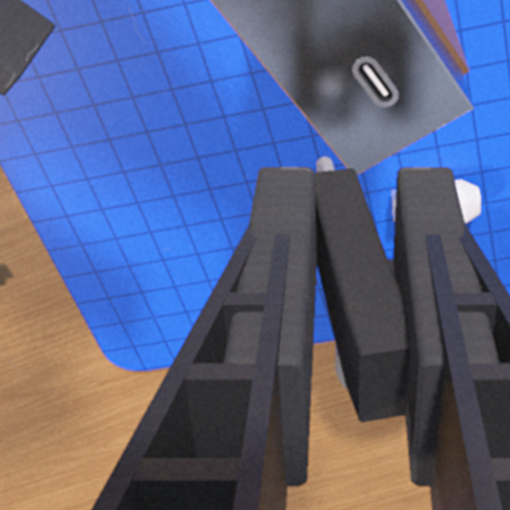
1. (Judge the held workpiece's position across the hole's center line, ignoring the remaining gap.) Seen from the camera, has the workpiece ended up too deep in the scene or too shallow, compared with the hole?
Too deep
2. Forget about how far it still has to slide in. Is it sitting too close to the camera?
No
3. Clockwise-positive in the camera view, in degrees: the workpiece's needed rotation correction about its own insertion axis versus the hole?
-35°
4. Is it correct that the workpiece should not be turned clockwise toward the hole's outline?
Yes
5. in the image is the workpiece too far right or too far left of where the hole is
too far left
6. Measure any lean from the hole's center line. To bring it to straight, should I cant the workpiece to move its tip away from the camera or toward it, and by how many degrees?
Tip away from the camera, 2°
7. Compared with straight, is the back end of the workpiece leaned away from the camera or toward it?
Away from the camera
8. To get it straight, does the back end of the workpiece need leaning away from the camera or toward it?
Toward the camera
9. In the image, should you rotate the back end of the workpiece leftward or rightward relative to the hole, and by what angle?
Leftward, 11°
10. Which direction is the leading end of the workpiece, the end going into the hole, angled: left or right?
left
